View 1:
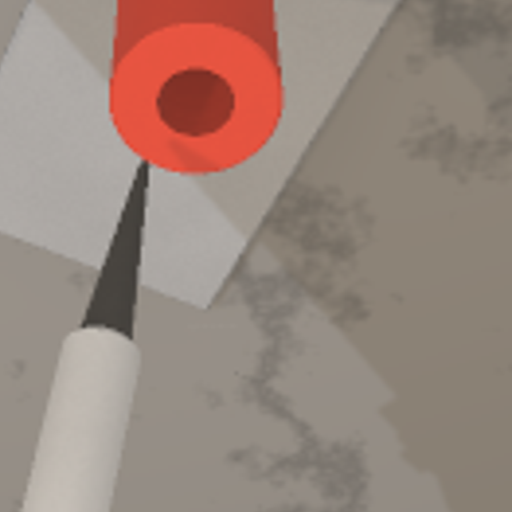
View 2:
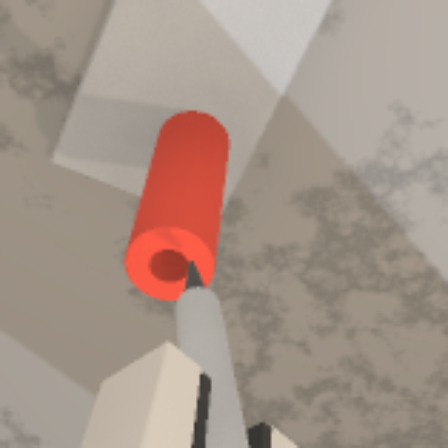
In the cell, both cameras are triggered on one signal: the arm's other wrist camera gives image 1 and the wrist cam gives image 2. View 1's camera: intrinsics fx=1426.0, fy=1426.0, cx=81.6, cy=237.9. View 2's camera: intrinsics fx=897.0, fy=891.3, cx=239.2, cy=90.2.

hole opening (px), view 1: x=195, y=102
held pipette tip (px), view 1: x=144, y=164
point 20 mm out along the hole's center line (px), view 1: x=196, y=201
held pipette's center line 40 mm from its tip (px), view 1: x=72, y=480
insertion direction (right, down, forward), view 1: [0.06, -0.58, 0.81]
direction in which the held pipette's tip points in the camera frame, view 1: [0.20, -0.79, 0.58]
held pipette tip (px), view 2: x=191, y=263
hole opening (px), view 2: x=169, y=266
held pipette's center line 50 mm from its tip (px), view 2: x=206, y=368
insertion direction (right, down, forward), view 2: [0.05, -0.43, 0.90]
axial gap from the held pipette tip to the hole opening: 5.4 mm
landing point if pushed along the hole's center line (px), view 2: x=194, y=248
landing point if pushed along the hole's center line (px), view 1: x=146, y=139
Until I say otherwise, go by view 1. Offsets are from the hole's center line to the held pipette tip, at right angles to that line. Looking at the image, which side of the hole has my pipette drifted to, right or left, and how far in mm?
Left, 5.6 mm
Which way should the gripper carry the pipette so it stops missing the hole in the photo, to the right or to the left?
It should carry it to the right.
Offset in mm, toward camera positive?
-4.9 mm
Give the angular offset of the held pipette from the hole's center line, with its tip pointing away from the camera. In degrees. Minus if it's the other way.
-17.9
